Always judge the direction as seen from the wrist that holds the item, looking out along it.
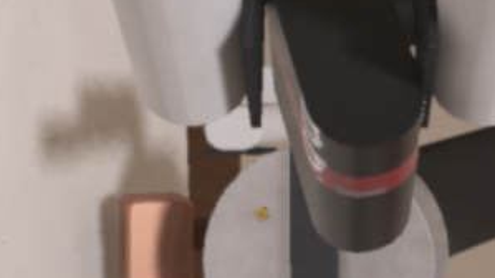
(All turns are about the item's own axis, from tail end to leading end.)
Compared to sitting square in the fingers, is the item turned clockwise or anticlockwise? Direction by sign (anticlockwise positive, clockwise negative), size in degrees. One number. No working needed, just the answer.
16
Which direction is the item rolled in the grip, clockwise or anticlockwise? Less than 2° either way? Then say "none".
Anticlockwise
